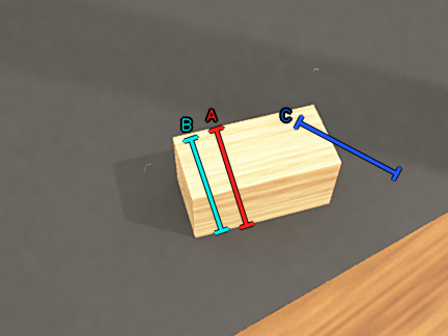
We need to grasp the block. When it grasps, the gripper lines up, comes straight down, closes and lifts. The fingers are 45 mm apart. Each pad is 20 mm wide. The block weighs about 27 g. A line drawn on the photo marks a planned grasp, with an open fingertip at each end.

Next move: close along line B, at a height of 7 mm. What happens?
It's held firmly, and lifts cleanly.
